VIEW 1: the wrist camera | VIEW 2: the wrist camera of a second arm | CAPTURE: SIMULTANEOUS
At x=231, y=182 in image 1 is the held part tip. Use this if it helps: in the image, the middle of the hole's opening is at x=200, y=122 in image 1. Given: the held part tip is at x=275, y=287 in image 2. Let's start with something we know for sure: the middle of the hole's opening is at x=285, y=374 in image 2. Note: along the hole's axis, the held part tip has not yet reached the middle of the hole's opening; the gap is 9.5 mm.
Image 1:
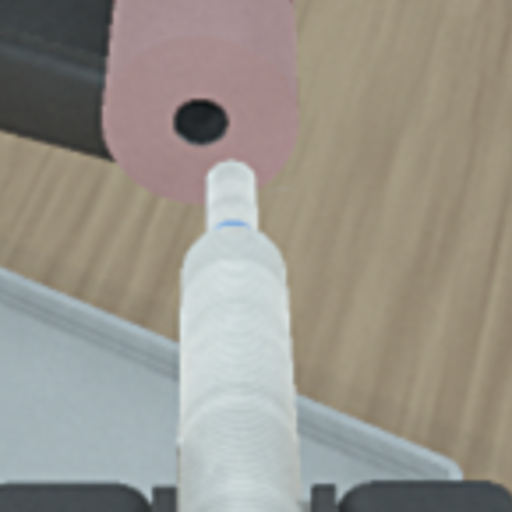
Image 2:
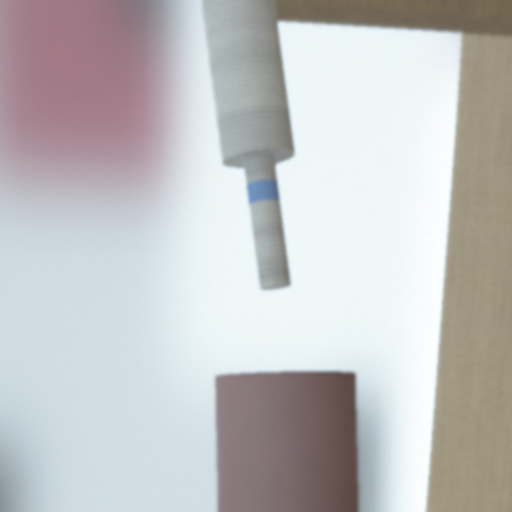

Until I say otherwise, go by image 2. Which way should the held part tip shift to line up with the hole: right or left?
right
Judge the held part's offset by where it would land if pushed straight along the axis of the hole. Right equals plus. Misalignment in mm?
-1 mm
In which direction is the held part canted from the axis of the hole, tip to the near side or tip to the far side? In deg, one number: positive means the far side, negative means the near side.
-1
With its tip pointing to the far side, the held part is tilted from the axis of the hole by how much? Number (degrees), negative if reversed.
-1
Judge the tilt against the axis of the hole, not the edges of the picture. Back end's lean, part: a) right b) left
b
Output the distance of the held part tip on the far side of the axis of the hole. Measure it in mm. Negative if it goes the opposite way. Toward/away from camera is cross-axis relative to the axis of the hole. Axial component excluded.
2
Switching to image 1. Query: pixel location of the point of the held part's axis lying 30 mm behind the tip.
x=237, y=409
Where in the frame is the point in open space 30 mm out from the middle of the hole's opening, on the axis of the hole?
x=191, y=366
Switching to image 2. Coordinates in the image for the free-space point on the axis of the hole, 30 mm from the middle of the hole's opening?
x=279, y=92
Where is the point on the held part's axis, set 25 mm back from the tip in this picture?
x=245, y=62
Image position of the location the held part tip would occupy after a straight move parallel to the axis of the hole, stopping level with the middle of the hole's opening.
x=277, y=375
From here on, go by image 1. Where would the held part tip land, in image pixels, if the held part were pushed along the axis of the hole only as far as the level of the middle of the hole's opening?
x=231, y=113
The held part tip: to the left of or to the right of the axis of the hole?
right
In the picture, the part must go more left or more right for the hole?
More left
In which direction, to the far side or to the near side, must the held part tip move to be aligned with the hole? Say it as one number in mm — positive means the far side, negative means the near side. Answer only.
1
